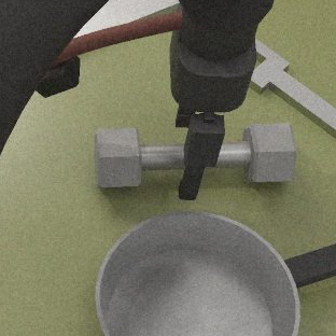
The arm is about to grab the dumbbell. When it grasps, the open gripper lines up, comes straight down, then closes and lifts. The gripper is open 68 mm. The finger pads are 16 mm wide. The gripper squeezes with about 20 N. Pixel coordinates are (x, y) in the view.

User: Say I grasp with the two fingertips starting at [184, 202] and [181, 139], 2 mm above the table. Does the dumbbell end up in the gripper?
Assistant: Yes
